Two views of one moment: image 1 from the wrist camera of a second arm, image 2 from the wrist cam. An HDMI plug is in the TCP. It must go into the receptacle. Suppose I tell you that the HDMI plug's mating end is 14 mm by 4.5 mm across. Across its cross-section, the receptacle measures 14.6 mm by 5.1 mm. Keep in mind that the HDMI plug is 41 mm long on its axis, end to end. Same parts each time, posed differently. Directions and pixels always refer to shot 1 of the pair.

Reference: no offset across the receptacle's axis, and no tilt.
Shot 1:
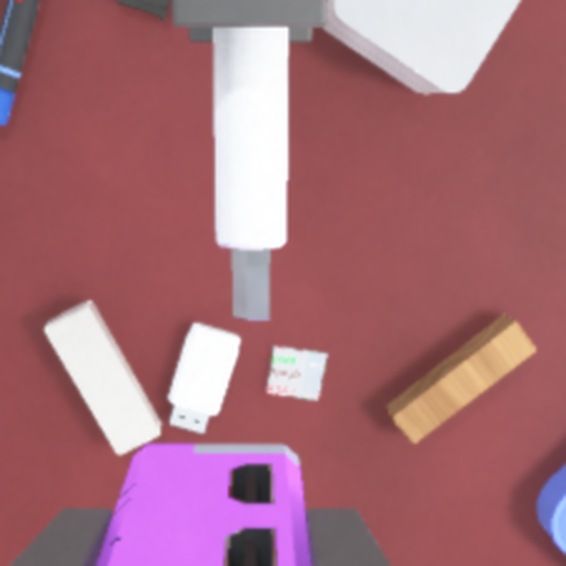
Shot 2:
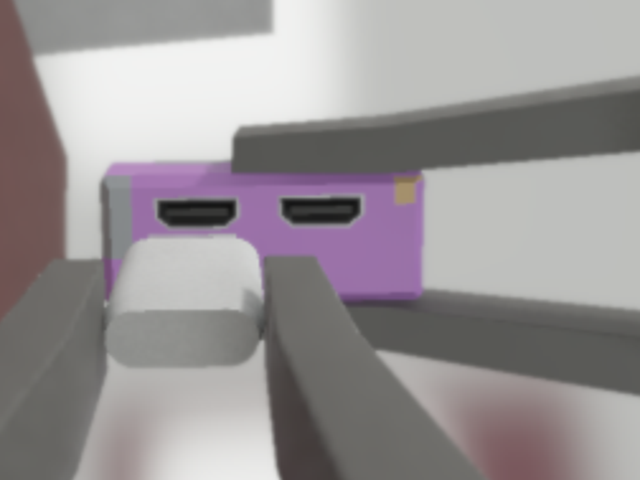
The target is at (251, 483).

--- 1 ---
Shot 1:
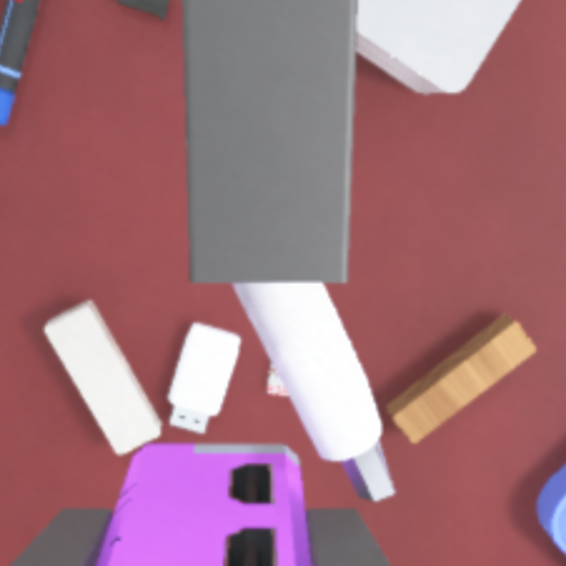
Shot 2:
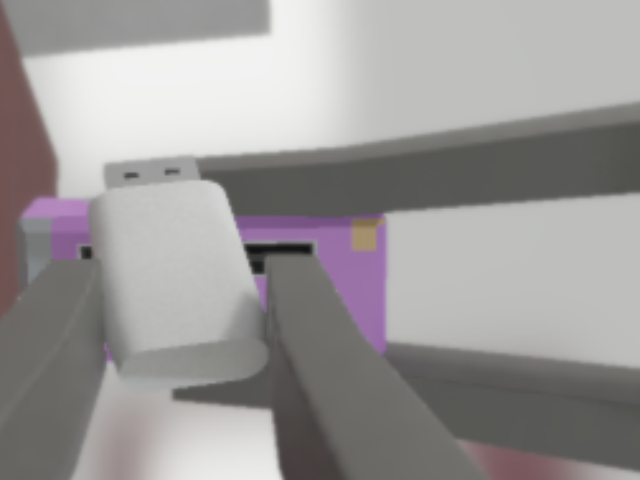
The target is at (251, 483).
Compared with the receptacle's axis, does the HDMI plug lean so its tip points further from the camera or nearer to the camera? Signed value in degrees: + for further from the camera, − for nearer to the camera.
14
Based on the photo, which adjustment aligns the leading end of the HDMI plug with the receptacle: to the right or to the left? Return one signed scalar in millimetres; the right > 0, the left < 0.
-16
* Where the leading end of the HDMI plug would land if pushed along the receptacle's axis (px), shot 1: (369, 494)
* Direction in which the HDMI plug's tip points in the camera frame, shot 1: [0.42, 0.77, 0.48]

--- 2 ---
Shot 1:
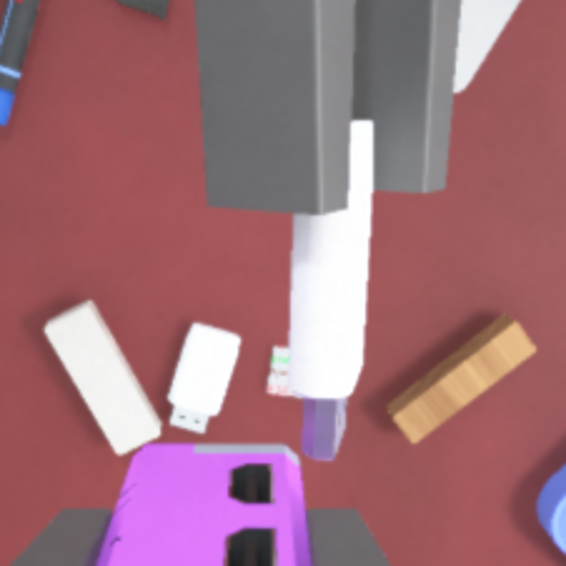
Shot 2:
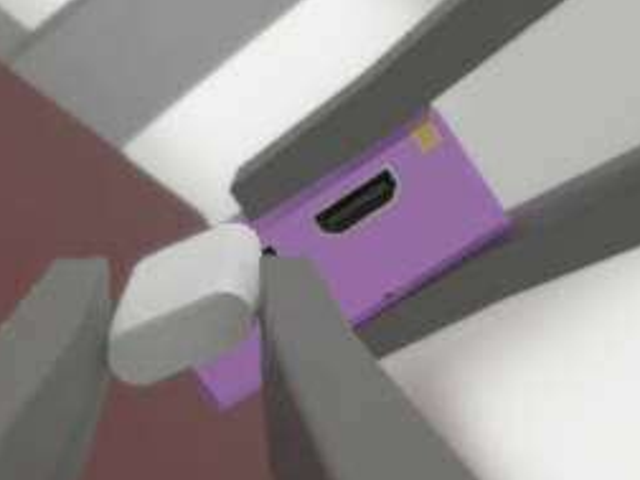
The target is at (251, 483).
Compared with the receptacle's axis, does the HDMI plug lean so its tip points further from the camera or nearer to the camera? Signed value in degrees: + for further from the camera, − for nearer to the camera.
0
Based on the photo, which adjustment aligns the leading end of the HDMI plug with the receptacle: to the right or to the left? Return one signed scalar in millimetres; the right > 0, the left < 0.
-10
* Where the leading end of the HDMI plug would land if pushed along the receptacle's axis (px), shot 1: (322, 478)
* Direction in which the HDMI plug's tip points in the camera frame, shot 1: [-0.02, 0.94, 0.34]

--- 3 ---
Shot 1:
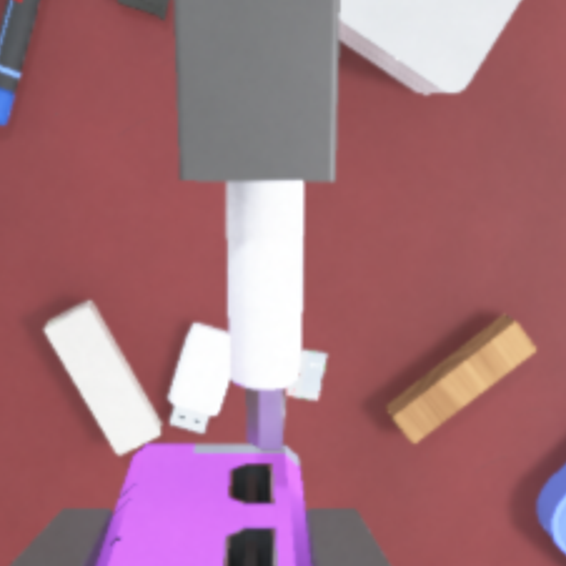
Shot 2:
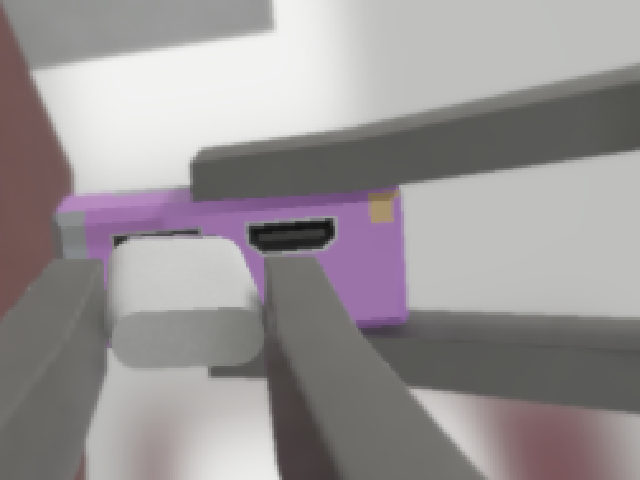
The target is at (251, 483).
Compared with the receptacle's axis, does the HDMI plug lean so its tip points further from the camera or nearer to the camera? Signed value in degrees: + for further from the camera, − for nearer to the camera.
6
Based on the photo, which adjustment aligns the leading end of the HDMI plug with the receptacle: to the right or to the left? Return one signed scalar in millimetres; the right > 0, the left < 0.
-2
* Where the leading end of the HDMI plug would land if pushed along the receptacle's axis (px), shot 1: (266, 491)
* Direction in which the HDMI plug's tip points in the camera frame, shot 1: [0.00, 0.90, 0.43]

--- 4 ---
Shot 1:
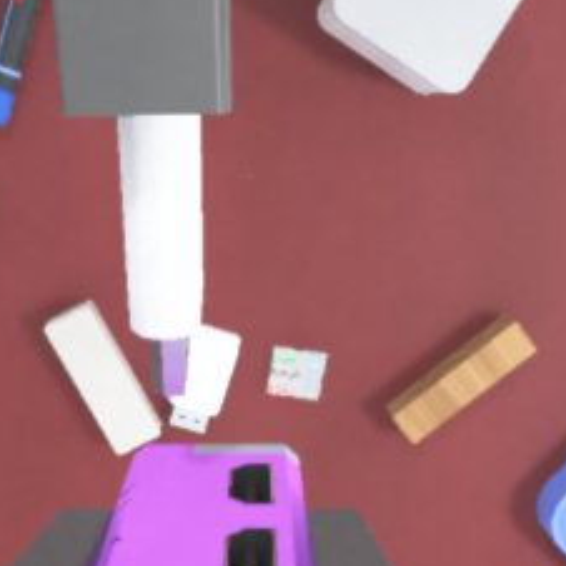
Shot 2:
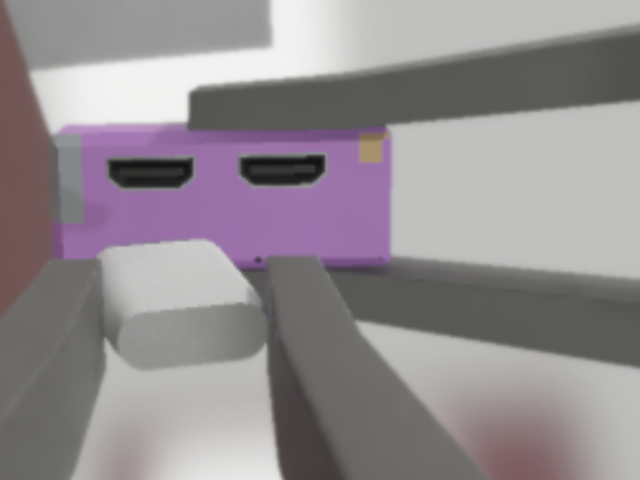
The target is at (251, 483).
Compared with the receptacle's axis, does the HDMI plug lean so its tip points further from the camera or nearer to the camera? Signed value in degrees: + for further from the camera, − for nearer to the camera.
12
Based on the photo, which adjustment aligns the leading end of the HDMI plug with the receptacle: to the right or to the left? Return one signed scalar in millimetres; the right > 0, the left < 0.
10
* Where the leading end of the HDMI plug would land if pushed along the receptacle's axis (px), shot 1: (174, 484)
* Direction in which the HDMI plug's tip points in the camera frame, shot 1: [-0.01, 0.85, 0.52]

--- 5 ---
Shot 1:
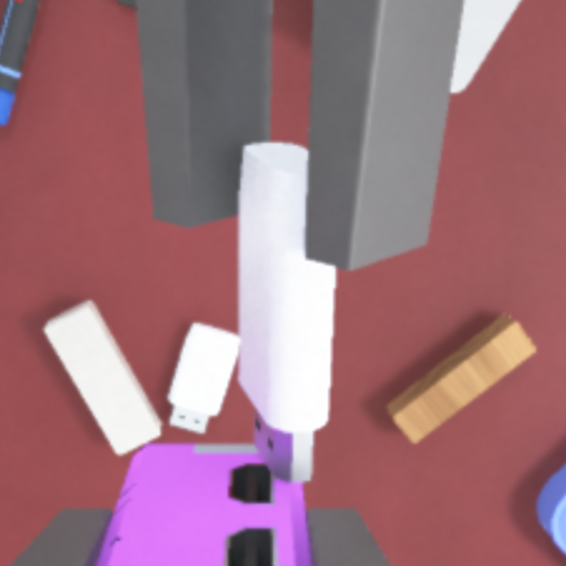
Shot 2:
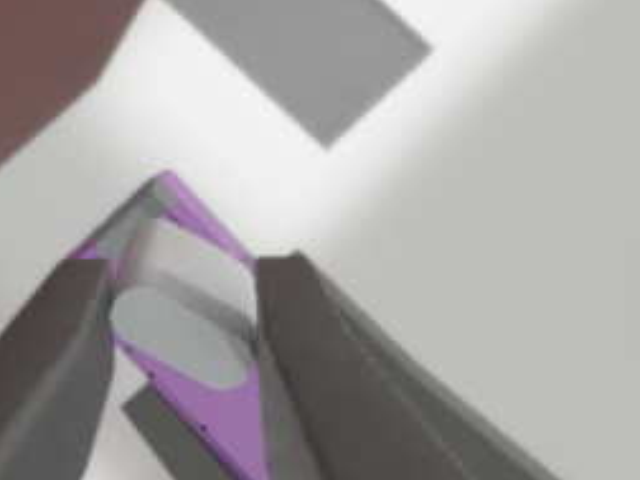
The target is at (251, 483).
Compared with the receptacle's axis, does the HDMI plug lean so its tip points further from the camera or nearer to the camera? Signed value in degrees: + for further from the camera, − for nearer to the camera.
8
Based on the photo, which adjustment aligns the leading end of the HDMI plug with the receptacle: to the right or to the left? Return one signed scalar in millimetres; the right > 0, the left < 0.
-4
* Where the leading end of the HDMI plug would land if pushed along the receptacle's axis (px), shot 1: (279, 470)
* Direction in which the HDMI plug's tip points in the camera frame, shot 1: [-0.01, 0.88, 0.47]
